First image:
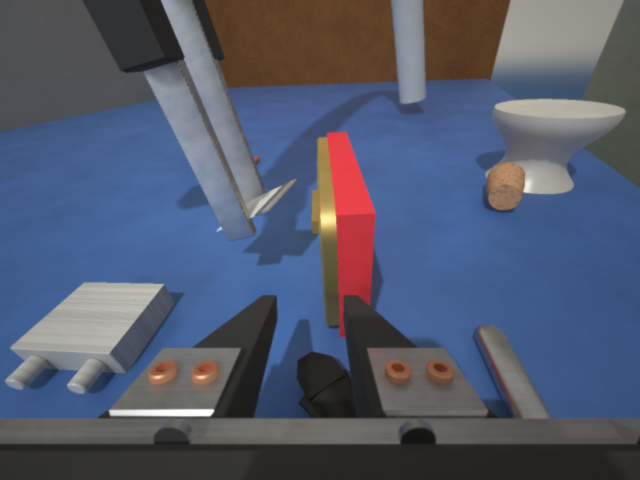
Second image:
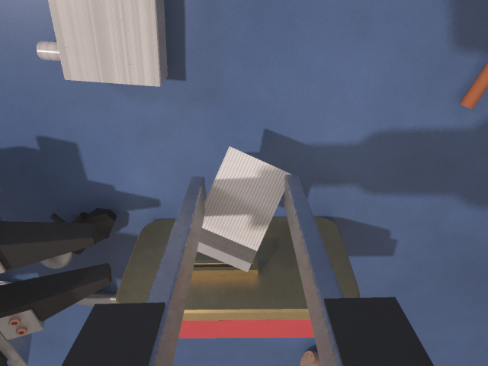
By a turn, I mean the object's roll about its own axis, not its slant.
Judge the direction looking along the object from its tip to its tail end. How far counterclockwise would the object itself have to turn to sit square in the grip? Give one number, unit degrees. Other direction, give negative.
5

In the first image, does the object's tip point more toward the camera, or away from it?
toward
